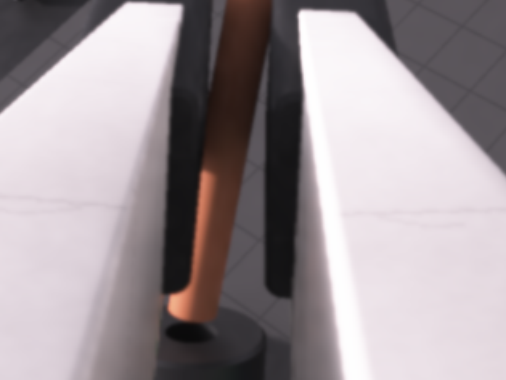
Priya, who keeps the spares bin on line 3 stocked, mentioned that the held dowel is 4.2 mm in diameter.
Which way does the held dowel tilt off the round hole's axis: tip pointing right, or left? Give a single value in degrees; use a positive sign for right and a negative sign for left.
-7
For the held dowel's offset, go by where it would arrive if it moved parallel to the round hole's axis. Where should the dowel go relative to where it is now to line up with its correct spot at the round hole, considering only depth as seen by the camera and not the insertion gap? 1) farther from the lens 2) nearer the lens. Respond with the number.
2
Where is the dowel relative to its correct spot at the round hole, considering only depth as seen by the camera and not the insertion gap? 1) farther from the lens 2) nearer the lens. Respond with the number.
1
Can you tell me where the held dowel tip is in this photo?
(192,311)
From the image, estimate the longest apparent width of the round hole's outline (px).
53
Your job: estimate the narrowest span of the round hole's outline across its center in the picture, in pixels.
22
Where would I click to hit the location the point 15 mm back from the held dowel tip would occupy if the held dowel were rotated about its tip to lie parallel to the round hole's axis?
(200,147)
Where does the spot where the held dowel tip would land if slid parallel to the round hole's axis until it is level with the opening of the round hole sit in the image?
(192,327)
